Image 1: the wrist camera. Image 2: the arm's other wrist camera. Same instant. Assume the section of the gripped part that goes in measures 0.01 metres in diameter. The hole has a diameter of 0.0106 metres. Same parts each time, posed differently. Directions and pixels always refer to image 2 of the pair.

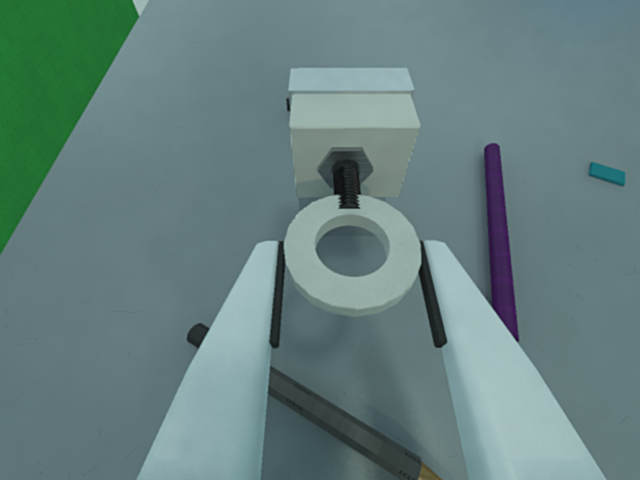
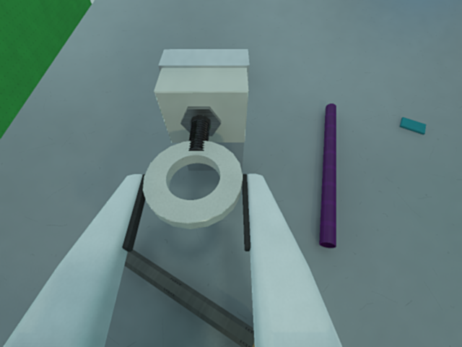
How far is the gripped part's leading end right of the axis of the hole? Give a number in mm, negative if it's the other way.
0.0
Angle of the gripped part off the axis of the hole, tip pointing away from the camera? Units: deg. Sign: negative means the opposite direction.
0.0
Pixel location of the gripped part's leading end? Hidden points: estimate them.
(200, 125)
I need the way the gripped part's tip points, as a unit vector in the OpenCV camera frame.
[0.00, -0.82, 0.57]

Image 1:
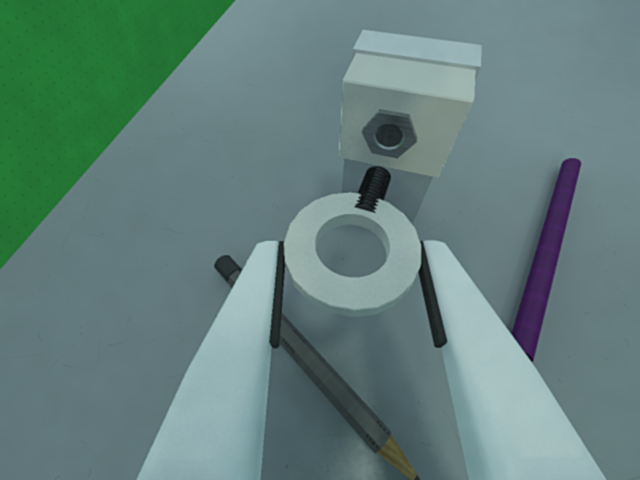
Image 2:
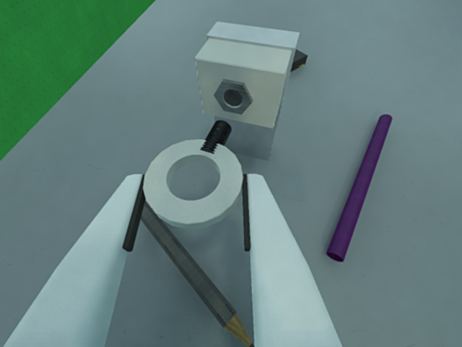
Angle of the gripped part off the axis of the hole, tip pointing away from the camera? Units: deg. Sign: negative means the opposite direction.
-1.4
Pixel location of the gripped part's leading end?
(223, 126)
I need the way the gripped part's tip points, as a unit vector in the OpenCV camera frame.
[0.35, -0.79, 0.51]
